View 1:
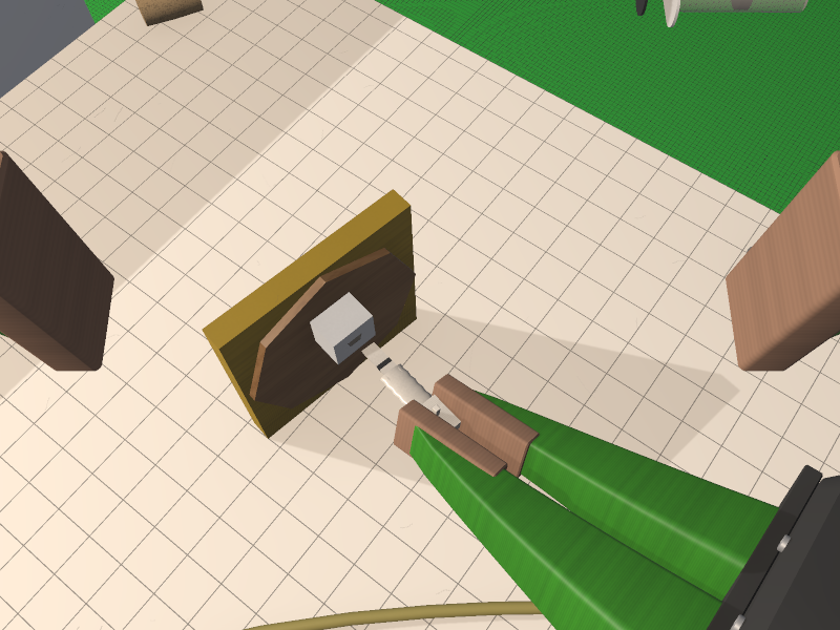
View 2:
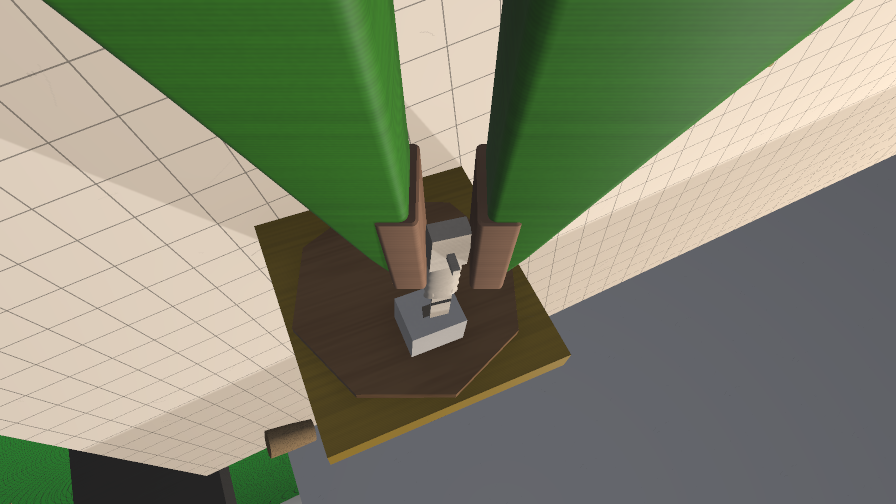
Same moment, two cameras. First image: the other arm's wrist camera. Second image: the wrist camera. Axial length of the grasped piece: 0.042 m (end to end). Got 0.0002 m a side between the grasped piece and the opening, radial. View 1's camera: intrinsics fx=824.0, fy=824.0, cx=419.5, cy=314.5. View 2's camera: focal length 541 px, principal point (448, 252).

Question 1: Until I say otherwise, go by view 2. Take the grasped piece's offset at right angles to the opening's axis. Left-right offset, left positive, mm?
-2.1 mm
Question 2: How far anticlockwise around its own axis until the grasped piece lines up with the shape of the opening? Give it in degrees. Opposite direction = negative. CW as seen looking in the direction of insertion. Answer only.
7
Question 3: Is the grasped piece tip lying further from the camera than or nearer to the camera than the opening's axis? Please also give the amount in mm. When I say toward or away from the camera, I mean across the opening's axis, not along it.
3.9 mm nearer
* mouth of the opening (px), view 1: (355, 340)
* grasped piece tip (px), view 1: (367, 348)
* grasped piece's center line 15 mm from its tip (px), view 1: (396, 377)
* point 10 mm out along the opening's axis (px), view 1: (373, 359)
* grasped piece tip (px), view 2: (437, 311)
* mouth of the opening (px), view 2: (430, 309)
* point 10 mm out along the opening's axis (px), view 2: (432, 294)
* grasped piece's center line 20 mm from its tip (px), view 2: (442, 277)
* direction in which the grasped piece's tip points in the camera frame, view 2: [-0.08, 0.53, 0.84]
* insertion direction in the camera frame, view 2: [-0.08, 0.53, 0.85]
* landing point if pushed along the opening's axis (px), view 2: (436, 321)
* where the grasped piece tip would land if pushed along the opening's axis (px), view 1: (354, 334)
